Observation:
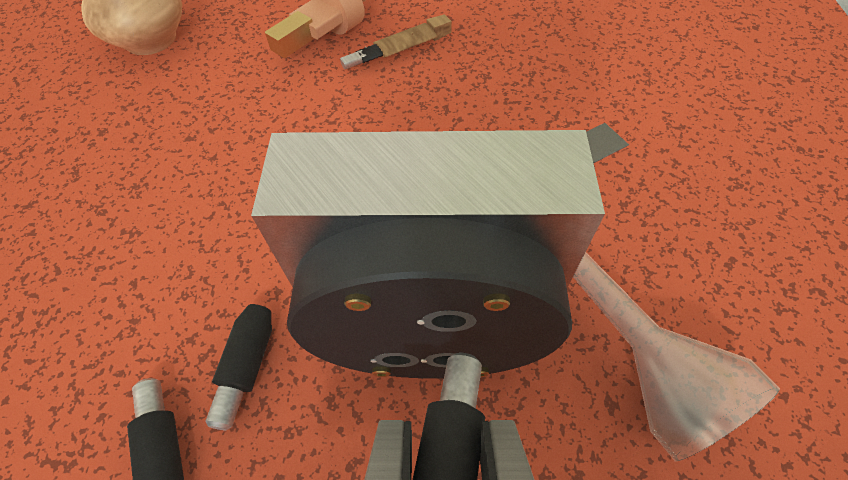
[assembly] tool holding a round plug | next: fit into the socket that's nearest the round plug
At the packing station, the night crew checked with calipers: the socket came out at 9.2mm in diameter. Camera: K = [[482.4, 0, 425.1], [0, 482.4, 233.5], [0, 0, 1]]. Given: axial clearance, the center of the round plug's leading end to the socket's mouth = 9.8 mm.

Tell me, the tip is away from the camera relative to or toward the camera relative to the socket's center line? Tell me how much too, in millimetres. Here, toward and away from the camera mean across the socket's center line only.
Away, 0.6 mm

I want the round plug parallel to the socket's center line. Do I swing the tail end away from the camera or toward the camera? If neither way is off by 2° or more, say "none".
Away

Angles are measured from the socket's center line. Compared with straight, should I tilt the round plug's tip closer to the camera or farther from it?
Closer to the camera.

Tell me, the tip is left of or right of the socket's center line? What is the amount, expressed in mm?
Right, 4.0 mm

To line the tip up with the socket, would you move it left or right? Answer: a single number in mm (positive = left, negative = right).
4.0

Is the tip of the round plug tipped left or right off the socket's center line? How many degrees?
Right, 11°

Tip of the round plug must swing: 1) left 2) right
1

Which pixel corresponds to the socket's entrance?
(448, 321)

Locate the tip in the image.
(465, 358)

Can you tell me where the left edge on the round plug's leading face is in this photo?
(453, 356)

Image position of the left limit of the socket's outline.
(431, 321)

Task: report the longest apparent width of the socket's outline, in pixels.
35 px

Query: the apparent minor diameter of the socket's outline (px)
13 px

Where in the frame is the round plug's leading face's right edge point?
(477, 360)

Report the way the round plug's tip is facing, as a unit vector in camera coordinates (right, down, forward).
[0.21, -0.77, 0.61]

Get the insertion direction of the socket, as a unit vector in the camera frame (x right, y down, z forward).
[0.01, -0.84, 0.54]

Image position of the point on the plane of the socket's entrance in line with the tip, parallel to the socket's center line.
(464, 322)

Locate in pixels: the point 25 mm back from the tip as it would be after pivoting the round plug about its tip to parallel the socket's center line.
(469, 466)

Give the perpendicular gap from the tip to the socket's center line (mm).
4.1 mm
